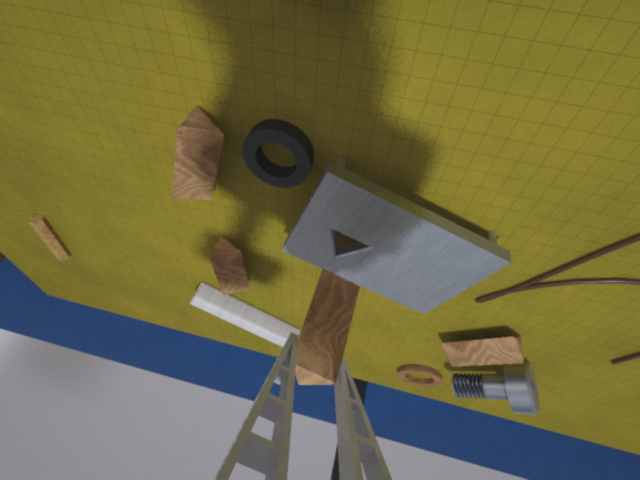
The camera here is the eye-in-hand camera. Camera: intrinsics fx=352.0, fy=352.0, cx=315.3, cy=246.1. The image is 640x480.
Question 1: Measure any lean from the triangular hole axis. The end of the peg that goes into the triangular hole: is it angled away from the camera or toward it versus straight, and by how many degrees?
Away from the camera, 3°

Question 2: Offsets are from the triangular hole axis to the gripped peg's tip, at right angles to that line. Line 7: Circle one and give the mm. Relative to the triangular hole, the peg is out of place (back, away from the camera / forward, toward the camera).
Back, away from the camera, 2.0 mm

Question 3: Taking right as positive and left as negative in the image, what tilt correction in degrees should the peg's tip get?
-2°
